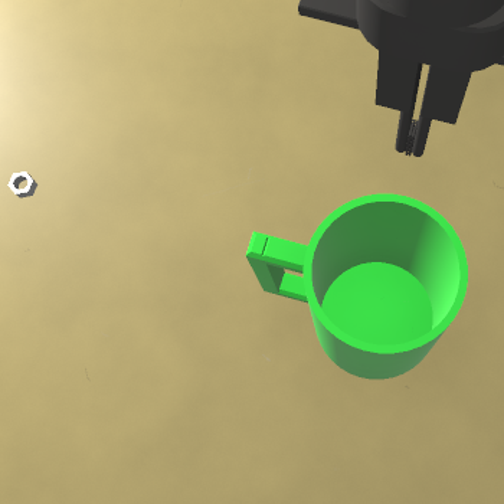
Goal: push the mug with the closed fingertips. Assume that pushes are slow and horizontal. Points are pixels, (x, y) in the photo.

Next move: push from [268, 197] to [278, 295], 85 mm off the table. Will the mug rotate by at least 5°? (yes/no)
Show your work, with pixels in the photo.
In the photo, it goes mostly down.
The center of mass is at [367, 297]. Projected to the push's height, it's at [369, 278].
The push's line passes left of the center of mass.
Pushing down, left of the center of mass, turns it counterclockwise.
Answer: yes
